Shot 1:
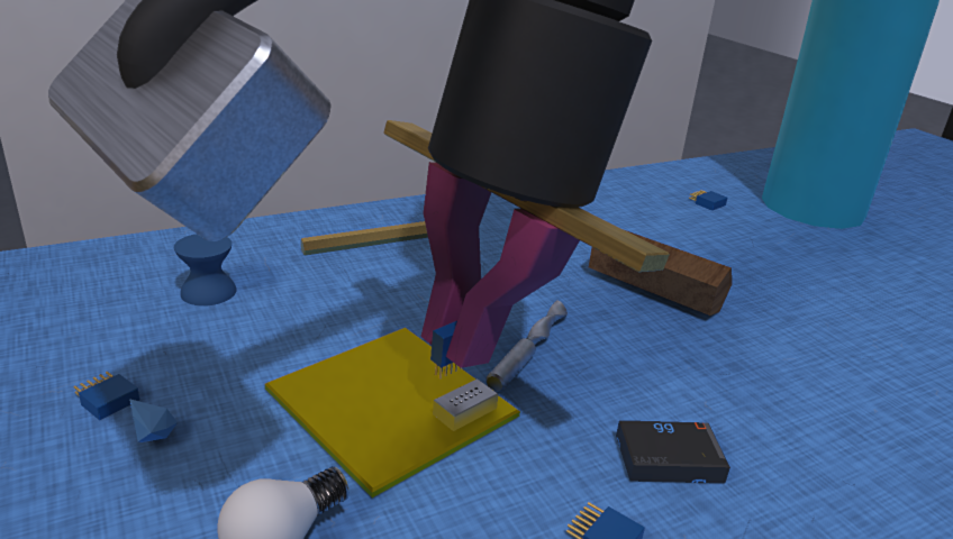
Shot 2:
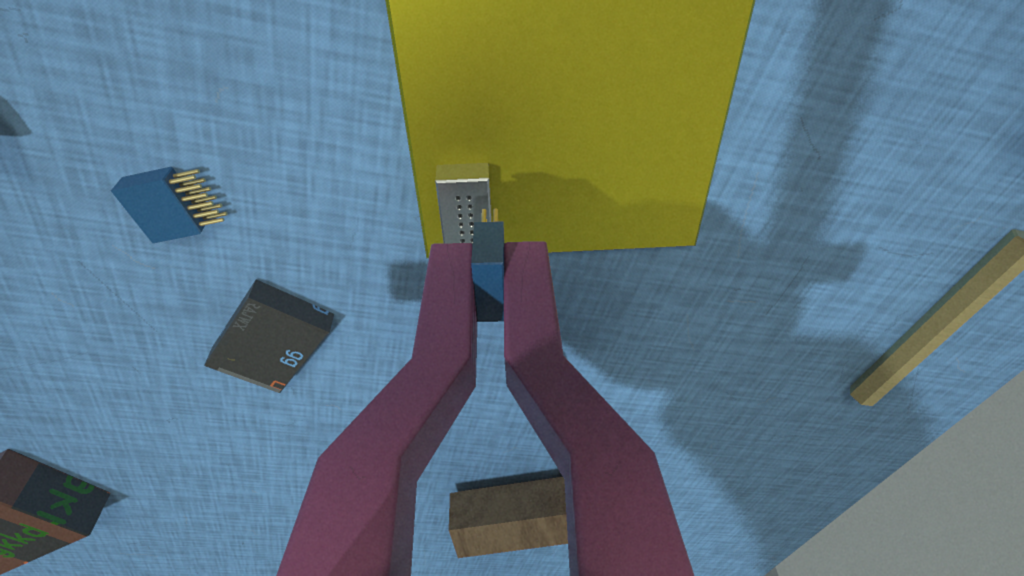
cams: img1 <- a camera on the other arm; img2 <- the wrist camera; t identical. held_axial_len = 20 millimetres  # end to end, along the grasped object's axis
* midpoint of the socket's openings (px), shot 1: (466, 396)
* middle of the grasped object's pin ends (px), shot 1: (450, 370)
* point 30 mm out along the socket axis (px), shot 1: (471, 330)
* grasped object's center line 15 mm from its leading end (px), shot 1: (454, 338)
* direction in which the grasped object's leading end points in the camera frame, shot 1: [-0.09, 0.86, 0.50]
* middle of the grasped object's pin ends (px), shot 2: (491, 233)
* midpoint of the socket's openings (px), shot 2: (465, 220)
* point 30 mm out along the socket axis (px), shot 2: (464, 307)
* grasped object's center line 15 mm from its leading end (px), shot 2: (489, 278)
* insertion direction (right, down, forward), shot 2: [-0.05, -0.68, 0.73]
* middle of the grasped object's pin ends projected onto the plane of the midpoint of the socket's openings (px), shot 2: (490, 208)
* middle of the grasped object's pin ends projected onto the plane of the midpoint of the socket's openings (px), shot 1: (449, 391)
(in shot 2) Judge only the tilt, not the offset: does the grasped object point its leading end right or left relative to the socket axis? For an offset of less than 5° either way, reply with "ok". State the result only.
ok
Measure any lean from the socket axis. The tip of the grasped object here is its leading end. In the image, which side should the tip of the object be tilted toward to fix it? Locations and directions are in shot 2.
Left
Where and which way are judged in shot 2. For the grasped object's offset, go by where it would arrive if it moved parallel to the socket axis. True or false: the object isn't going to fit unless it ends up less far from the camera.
False
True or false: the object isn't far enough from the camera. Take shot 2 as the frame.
True
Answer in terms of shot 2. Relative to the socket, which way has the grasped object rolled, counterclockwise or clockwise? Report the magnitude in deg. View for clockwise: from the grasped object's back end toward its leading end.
0.0°
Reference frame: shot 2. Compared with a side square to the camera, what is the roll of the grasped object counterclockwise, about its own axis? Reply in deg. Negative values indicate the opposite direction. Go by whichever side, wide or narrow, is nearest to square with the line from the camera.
4.3
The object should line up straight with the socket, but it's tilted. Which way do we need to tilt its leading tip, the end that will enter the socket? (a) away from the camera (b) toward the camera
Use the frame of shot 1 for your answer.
b
